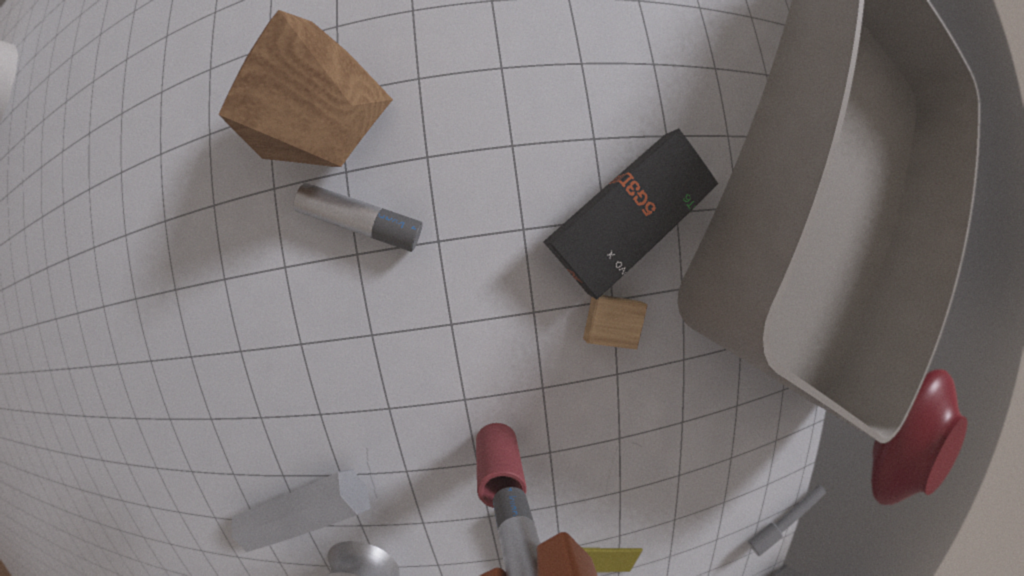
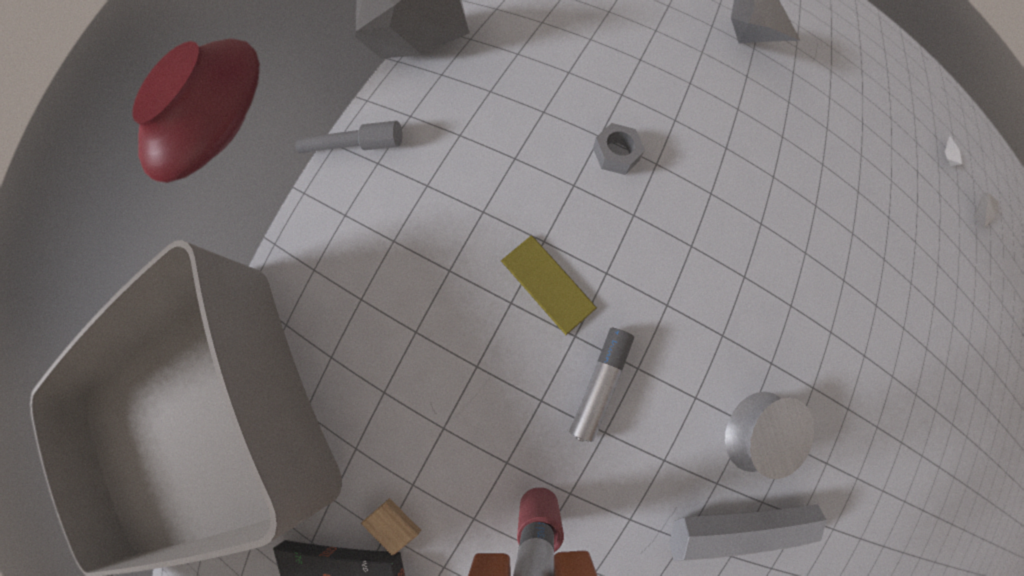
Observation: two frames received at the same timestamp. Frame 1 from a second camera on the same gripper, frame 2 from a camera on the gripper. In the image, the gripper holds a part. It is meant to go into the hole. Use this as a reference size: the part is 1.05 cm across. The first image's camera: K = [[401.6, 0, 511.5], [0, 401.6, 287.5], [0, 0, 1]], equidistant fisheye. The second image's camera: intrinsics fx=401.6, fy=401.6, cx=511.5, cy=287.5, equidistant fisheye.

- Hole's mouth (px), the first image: (502,491)
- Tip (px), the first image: (509,499)
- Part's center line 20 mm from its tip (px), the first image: (520,543)
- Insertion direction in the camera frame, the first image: [-0.09, -0.16, 0.98]
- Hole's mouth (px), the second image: (540,537)
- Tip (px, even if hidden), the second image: (537,535)
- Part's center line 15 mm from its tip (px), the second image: (535,554)
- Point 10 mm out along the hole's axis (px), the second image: (541,550)
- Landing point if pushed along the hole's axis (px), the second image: (537,532)
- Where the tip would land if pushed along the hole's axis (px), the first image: (508,493)

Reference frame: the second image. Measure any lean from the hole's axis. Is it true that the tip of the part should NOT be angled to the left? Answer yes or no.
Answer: no

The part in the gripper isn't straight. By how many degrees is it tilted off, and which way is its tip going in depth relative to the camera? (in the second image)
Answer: 2°, tip away from the camera

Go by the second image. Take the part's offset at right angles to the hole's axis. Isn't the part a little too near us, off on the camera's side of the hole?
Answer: Yes

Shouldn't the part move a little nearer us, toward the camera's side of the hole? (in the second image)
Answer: No

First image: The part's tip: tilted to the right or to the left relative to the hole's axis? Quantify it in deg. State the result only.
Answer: Left, 3°
